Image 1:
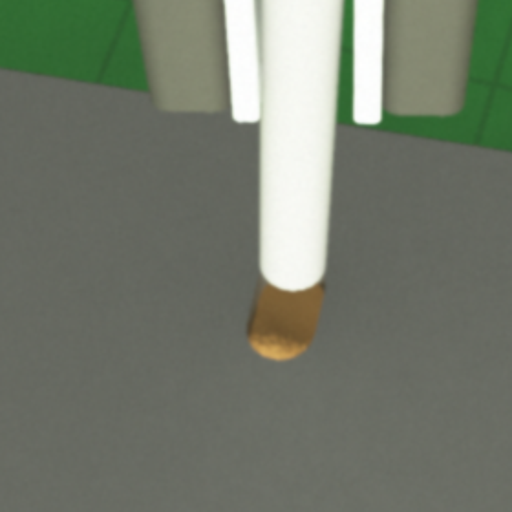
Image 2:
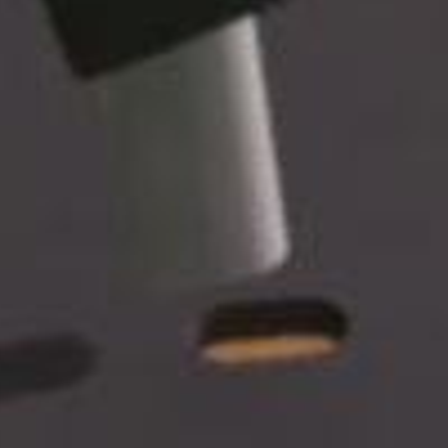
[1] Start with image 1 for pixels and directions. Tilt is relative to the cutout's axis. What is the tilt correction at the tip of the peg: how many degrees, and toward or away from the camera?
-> 4° away from the camera
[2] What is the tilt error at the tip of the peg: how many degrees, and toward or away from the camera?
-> 4° toward the camera
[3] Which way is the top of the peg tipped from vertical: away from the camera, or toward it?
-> away
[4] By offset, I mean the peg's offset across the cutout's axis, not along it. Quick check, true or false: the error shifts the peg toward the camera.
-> False
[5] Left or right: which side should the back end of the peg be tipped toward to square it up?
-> Left
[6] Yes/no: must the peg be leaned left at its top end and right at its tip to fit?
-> yes
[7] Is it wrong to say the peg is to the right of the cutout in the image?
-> No
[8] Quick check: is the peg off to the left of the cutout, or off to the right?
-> It's off to the right.
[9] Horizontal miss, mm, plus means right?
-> 1 mm
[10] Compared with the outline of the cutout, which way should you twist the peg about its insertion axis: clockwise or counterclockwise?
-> Twist it clockwise.
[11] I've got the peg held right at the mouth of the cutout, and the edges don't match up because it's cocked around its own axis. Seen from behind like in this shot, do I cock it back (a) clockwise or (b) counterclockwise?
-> a
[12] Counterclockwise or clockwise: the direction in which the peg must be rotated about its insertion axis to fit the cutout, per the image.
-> clockwise
